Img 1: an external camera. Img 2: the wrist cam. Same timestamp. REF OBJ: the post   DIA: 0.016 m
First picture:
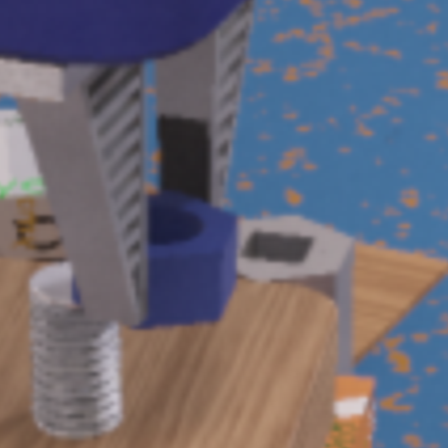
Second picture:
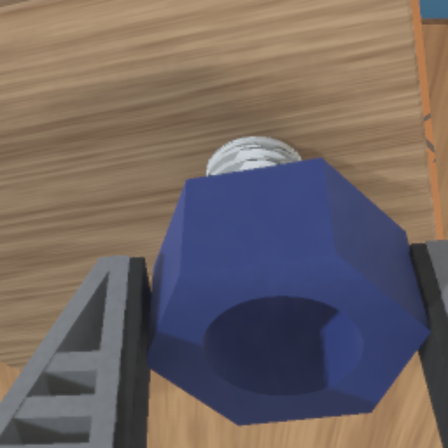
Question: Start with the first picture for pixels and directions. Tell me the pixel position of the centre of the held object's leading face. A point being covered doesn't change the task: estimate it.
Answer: [153, 294]

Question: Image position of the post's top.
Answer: [73, 280]

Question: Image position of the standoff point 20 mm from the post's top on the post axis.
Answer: [71, 179]

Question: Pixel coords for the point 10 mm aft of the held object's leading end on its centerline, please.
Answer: [155, 243]

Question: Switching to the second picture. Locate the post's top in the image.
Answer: [266, 323]

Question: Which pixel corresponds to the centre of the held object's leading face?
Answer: [275, 247]

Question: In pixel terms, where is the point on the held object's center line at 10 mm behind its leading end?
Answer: [280, 319]

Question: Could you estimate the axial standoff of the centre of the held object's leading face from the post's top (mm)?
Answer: 0.8 mm

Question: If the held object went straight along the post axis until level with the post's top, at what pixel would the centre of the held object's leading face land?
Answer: [275, 242]

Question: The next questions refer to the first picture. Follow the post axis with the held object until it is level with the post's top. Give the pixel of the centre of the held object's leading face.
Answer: [153, 298]

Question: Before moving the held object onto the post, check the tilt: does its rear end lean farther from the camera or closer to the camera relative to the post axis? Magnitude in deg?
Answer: farther, 1°

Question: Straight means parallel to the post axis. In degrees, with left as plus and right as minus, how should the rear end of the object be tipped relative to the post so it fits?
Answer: +2°

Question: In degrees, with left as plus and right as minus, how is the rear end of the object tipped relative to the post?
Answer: -2°

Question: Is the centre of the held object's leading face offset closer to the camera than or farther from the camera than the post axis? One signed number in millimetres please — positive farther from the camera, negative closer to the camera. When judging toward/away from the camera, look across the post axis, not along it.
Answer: -7.1

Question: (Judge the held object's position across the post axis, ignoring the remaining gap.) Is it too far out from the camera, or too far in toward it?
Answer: Too far in toward the camera, 7.1 mm.
